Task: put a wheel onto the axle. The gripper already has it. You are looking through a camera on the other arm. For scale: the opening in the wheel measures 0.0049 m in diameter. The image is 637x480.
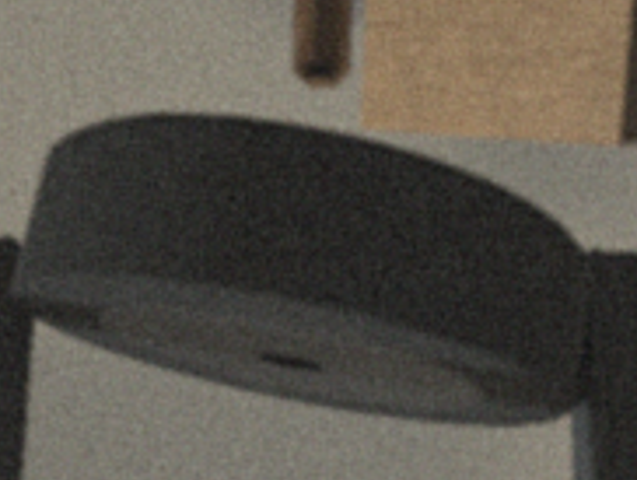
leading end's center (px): [320, 224]
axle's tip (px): [321, 84]
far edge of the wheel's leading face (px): [315, 287]
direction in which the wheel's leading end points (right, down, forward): [0.19, -0.96, 0.21]
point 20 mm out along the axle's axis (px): [317, 346]
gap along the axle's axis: 0.0115 m
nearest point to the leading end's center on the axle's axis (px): [319, 233]
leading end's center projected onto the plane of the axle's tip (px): [322, 68]
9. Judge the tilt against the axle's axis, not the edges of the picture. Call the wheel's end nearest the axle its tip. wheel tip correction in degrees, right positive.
-11
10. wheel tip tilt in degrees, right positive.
11
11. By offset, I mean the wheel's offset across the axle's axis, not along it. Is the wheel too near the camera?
Yes
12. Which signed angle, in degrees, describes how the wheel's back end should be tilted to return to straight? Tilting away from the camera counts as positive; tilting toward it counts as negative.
+6°
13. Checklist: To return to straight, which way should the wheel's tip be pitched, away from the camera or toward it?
The tip should be pitched 6° toward the camera.
